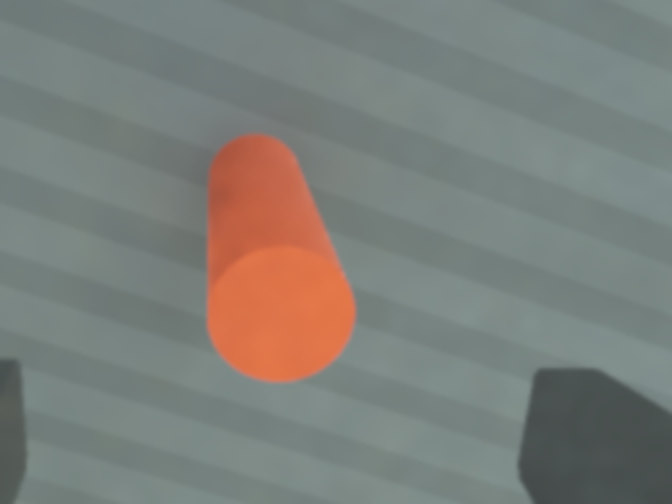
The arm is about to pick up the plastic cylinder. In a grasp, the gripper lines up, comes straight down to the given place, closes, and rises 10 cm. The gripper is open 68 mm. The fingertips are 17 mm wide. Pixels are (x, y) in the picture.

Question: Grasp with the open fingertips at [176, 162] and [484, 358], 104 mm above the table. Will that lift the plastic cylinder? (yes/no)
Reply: no
